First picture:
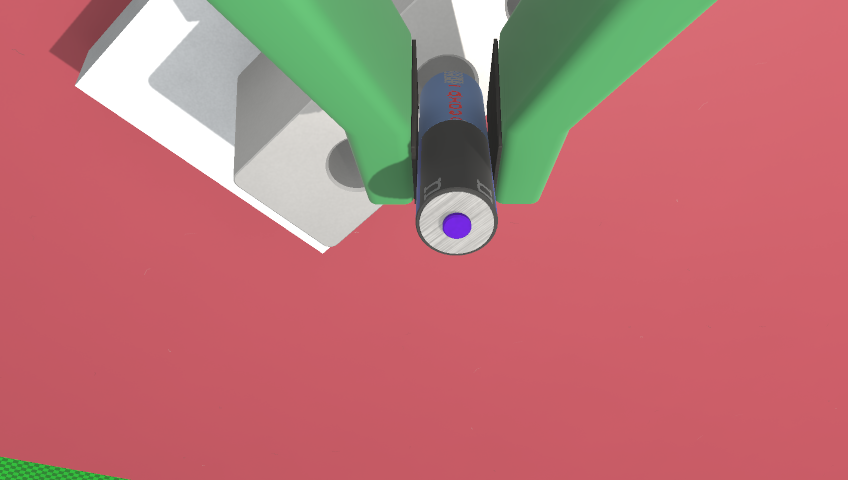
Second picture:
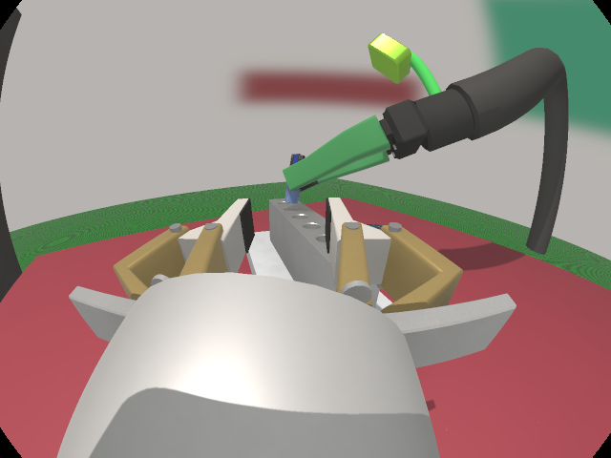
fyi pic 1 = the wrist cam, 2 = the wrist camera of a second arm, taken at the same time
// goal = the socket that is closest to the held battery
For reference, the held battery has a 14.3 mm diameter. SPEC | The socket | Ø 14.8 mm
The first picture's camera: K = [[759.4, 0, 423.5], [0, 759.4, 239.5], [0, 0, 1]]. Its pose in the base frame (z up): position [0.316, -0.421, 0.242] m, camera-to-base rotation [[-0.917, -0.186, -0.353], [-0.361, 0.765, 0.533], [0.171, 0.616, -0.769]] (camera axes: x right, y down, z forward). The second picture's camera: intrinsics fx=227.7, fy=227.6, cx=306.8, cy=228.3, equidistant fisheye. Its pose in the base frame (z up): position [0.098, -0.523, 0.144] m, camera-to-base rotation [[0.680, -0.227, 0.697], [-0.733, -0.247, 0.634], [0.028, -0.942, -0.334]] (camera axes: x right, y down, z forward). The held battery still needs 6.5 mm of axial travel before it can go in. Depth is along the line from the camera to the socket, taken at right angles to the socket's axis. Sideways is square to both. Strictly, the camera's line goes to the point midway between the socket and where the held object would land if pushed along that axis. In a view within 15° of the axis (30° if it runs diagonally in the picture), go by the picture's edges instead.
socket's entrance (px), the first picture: (445, 86)
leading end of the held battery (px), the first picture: (451, 100)
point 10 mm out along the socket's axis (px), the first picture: (453, 107)
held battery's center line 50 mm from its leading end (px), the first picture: (456, 223)
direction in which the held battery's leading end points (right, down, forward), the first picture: [0.01, -0.58, 0.82]
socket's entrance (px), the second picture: (291, 208)
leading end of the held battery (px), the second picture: (291, 202)
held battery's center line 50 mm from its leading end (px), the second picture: (298, 155)
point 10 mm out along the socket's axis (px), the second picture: (291, 199)
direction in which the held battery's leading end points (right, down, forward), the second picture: [-0.15, 0.97, 0.19]
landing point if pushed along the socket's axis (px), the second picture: (291, 208)
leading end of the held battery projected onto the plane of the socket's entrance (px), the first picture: (445, 86)
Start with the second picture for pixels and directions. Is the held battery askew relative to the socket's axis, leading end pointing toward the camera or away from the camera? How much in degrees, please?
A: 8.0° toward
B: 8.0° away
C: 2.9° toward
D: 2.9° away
A
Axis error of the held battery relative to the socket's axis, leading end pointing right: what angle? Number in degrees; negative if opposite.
-7.6
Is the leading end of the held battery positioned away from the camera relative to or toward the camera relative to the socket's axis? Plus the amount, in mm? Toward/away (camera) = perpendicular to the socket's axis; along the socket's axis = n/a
toward, 0.2 mm
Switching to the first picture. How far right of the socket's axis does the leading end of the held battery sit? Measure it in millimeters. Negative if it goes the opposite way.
0.2
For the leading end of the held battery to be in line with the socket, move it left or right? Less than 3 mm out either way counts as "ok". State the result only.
ok
